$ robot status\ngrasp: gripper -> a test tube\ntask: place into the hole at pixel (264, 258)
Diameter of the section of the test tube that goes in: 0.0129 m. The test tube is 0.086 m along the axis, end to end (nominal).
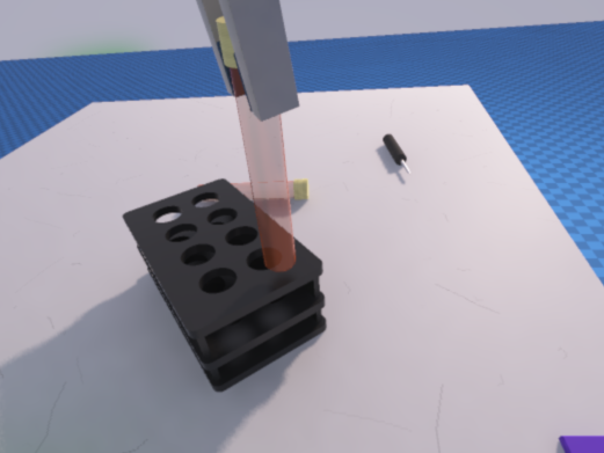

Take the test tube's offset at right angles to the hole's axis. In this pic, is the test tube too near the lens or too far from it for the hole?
Too near
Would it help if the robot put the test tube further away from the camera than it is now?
Yes
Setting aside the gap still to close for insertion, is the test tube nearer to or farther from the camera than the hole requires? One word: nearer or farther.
nearer
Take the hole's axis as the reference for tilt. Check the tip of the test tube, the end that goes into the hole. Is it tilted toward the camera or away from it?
Away from it
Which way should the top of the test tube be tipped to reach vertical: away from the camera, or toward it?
away
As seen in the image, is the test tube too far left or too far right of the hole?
Too far right
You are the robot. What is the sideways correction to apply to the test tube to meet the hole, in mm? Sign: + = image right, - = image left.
-6.7 mm
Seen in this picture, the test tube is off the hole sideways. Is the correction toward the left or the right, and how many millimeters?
Toward the left, 6.7 mm
